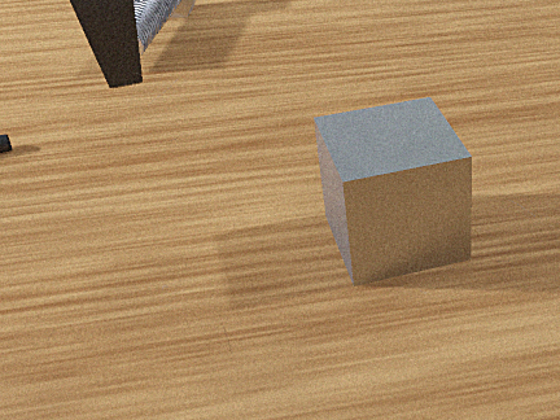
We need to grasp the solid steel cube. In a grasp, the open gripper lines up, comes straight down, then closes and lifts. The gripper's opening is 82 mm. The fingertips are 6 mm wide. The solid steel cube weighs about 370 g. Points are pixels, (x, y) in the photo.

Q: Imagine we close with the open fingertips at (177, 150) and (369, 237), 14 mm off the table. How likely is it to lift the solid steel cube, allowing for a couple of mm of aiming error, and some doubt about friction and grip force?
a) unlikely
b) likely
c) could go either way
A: a
